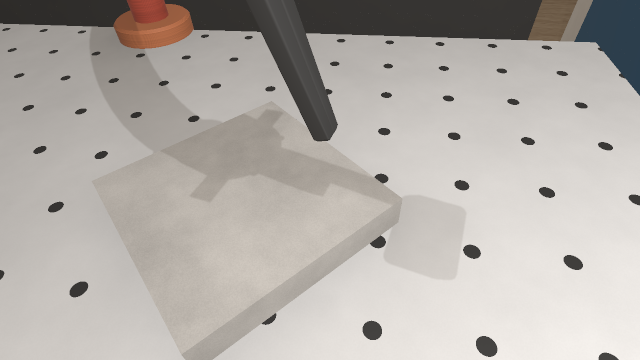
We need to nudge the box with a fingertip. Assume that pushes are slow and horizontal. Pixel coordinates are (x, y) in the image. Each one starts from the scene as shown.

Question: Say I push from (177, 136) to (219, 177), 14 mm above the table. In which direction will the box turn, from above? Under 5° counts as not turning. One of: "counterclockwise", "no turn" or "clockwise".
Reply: no turn

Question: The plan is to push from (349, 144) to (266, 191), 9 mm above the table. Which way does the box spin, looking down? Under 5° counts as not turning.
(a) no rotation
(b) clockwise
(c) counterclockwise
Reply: a

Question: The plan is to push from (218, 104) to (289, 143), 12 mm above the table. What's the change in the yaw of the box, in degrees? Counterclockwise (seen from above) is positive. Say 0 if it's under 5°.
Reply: -21

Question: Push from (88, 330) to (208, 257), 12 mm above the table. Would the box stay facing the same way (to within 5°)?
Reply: No

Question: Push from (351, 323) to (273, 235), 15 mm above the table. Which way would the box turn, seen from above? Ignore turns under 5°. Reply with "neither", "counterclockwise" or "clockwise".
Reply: neither

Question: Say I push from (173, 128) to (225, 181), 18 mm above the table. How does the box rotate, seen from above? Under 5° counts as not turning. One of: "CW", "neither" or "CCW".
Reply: neither
